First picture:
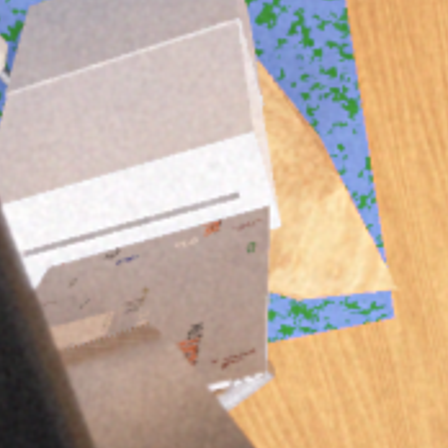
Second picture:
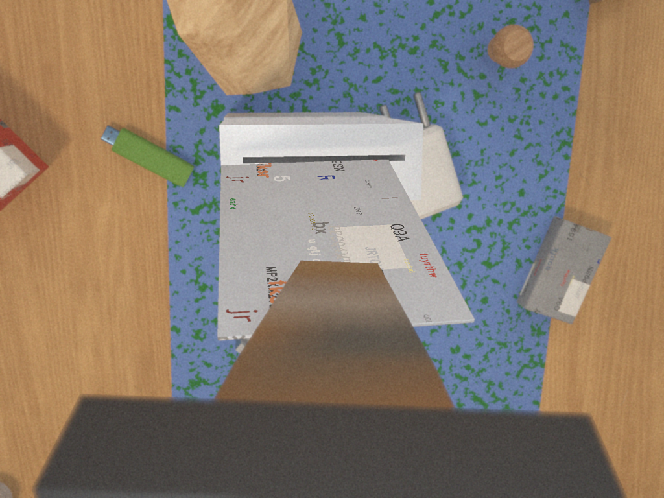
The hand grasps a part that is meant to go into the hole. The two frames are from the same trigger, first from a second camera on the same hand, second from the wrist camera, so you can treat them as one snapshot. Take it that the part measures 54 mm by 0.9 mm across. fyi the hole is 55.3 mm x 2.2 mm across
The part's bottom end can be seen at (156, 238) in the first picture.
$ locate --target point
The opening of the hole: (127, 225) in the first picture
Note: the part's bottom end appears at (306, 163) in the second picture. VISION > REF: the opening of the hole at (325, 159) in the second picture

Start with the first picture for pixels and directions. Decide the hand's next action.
Swing the part's rear end 7° right and 16° to the far side, pivoting on its leading end. Shift the part 6.8 mm left and 2.8 mm to the far side. Then push it straight in.
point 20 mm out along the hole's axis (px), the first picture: (125, 275)
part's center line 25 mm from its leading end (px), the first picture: (142, 275)
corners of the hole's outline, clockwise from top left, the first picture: (21, 250), (237, 191), (240, 198), (25, 257)
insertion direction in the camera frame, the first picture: [0.04, -0.66, 0.75]
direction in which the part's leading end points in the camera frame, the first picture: [0.16, -0.42, 0.90]
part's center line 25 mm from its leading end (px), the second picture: (315, 198)
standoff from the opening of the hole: 9.1 mm
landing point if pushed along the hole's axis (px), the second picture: (303, 160)
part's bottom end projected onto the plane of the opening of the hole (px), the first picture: (156, 216)
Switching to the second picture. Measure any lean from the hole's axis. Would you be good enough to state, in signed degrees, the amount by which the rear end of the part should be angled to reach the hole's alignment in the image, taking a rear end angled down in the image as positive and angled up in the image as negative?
-18°
